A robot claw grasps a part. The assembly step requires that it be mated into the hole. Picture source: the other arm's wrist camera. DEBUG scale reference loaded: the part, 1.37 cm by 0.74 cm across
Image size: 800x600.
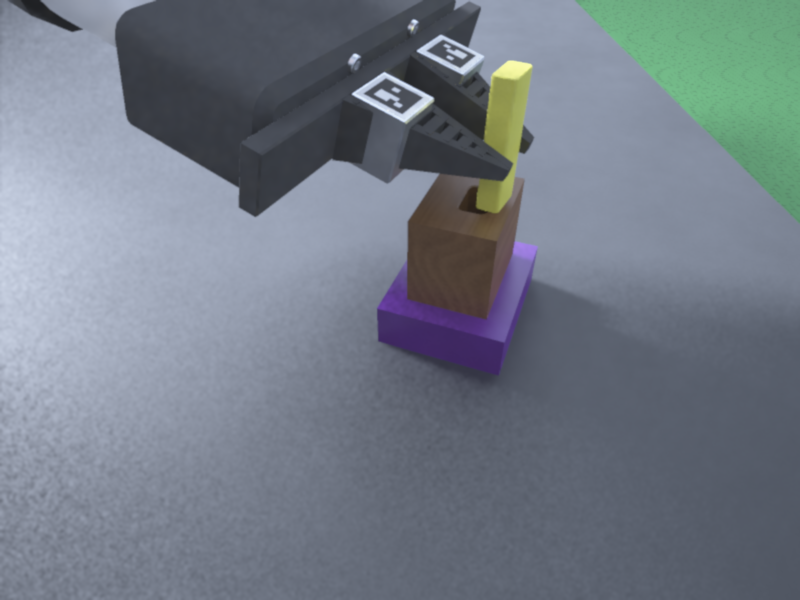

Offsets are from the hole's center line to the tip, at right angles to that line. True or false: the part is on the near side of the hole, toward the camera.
True
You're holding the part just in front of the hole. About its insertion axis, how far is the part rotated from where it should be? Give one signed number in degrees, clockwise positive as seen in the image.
+7°
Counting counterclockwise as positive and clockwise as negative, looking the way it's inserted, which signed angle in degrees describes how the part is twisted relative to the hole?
-7°
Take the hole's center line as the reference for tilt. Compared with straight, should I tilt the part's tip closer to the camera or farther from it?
Farther from the camera.
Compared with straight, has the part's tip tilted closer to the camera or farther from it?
Closer to the camera.
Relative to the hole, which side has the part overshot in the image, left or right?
Right
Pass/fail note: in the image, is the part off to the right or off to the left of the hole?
Off to the right
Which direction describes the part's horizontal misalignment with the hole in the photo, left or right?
Right
